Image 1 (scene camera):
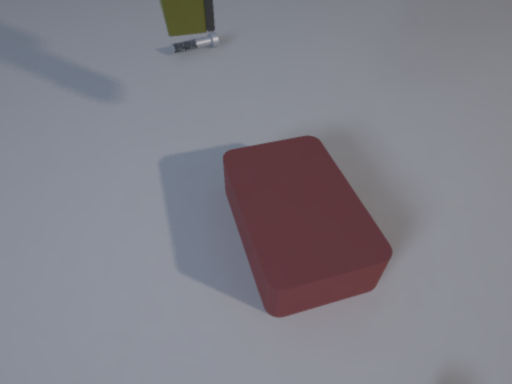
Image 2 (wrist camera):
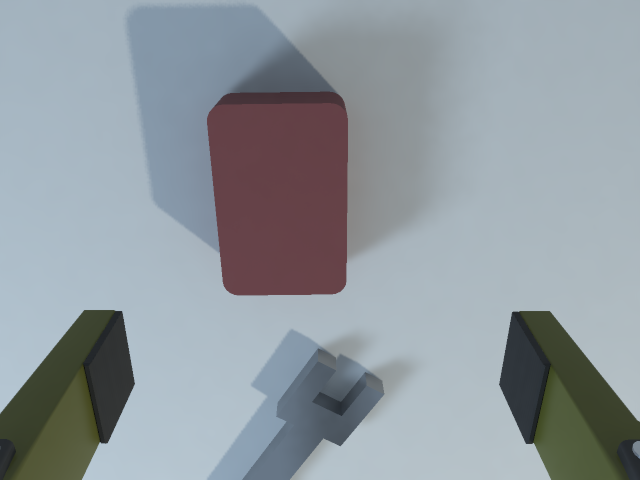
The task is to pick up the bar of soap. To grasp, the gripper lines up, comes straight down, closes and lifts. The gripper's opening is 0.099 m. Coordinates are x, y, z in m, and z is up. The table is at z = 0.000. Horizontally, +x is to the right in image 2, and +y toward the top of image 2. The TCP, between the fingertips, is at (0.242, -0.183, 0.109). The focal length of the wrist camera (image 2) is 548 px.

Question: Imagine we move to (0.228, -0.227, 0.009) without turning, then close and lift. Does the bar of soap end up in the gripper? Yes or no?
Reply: No

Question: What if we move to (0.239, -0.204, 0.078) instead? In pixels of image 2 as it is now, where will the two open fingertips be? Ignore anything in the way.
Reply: (159, 346) and (458, 346)

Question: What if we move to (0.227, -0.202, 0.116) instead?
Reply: (76, 423) and (447, 424)

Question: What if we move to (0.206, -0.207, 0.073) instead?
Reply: (66, 345) and (356, 345)

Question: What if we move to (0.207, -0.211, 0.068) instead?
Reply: (76, 345) and (357, 345)

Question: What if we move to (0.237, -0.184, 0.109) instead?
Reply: (111, 352) and (485, 352)

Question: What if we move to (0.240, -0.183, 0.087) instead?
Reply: (144, 305) and (475, 306)

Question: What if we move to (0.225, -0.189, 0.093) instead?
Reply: (88, 333) and (426, 334)
